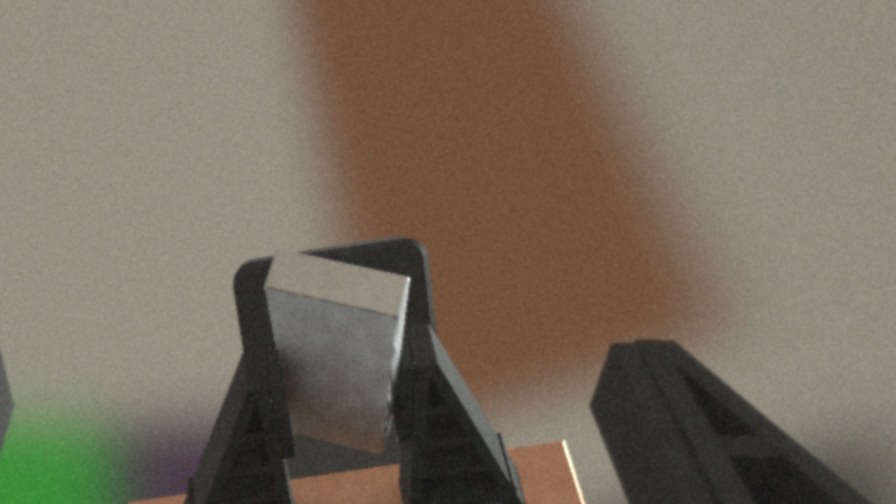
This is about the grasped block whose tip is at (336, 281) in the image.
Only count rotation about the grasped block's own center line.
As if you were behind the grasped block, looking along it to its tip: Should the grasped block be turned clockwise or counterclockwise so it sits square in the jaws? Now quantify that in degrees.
24° clockwise

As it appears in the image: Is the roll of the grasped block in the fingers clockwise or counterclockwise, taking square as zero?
clockwise

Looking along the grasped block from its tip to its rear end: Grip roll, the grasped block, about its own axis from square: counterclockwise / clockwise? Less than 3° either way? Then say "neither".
clockwise
